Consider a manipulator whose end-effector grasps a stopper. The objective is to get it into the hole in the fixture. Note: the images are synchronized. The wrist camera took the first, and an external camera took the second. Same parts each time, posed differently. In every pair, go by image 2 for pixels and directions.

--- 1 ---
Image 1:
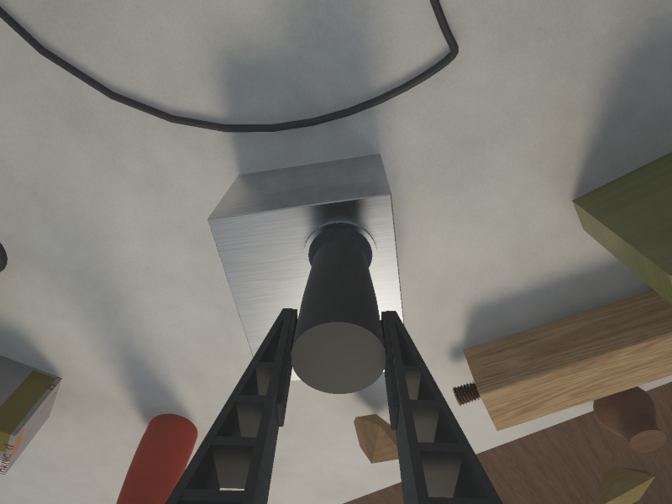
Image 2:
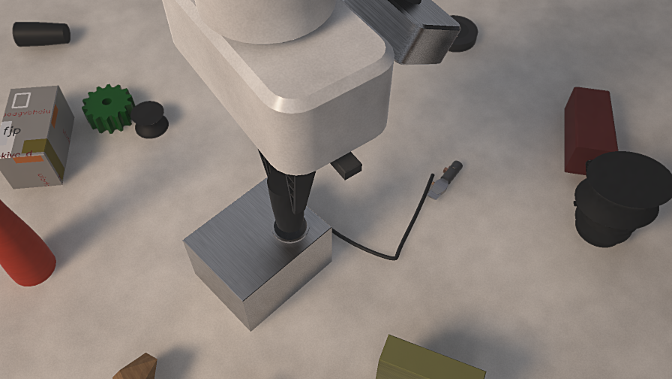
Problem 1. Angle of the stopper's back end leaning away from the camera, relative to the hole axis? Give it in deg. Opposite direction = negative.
0
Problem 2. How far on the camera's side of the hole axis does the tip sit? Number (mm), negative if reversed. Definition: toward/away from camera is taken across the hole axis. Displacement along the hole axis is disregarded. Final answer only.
0.0
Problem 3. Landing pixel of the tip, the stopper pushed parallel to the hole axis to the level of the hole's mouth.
[290, 225]
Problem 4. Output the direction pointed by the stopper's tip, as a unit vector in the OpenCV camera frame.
[-0.01, 0.58, 0.82]
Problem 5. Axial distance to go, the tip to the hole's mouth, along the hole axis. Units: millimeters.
5.7 mm

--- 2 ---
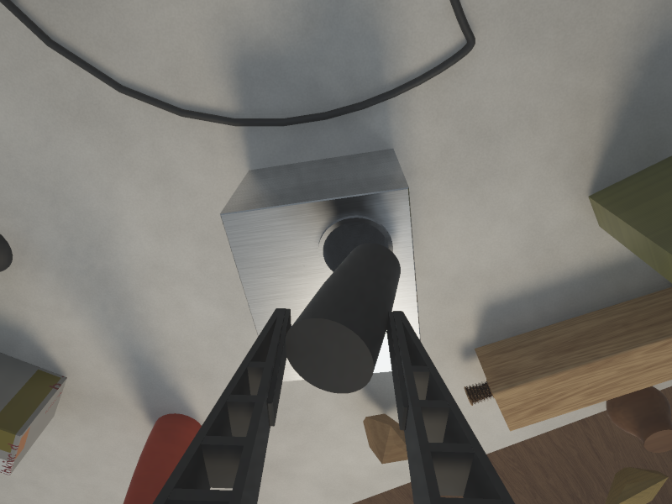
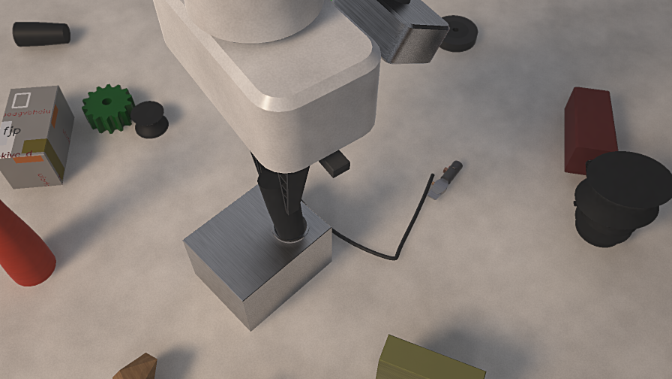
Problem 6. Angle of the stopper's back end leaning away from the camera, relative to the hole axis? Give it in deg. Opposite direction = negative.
16
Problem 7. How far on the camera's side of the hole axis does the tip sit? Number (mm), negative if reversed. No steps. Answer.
6.4
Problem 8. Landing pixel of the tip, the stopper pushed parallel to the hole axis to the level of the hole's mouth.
[291, 233]
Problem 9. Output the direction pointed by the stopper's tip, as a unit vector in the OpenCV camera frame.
[0.17, 0.76, 0.63]
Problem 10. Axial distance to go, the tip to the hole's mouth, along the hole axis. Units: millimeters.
5.1 mm

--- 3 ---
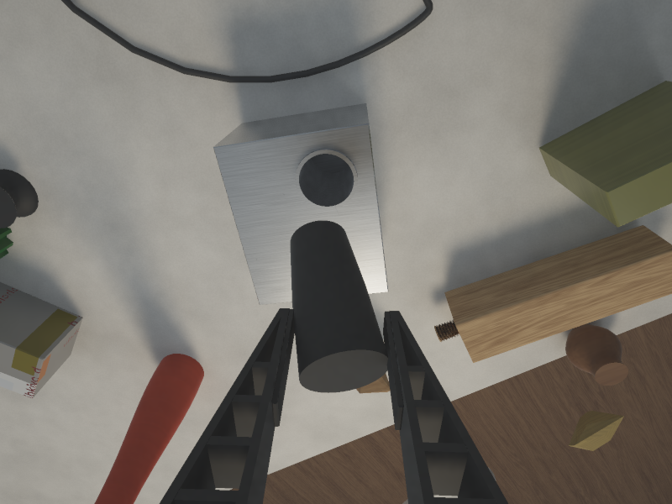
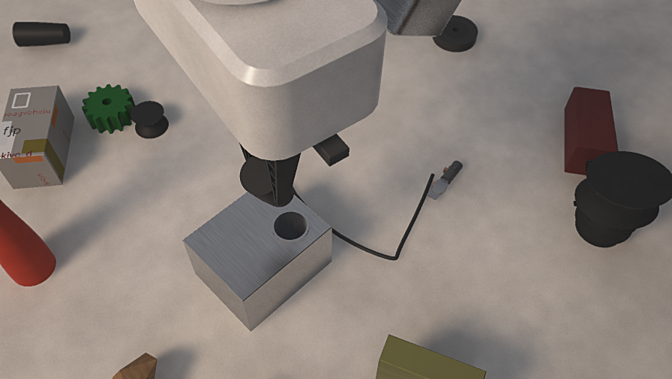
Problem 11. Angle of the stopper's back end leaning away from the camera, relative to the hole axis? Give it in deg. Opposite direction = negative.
-21
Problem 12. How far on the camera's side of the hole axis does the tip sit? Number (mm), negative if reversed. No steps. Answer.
2.6
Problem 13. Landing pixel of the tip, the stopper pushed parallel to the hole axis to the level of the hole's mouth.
[284, 229]
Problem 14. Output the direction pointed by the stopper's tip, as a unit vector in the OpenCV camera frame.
[0.15, 0.22, 0.96]
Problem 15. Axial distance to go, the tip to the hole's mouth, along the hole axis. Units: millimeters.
41.8 mm

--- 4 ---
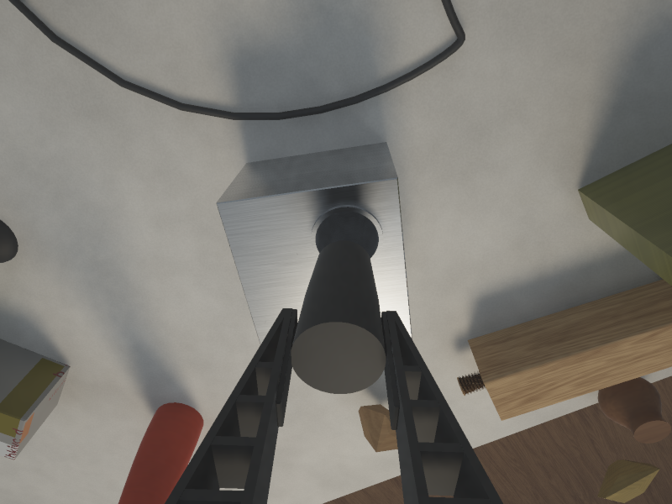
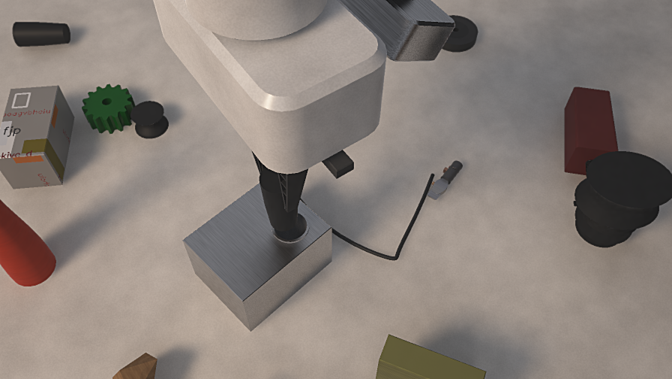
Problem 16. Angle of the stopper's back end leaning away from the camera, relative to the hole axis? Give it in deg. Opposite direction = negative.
1
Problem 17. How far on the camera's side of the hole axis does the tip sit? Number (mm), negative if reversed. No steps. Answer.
1.1
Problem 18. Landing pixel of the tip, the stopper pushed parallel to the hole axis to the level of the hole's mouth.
[284, 227]
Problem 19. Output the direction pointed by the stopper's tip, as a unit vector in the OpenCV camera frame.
[0.01, 0.59, 0.81]
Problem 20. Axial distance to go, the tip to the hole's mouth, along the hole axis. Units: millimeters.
9.7 mm
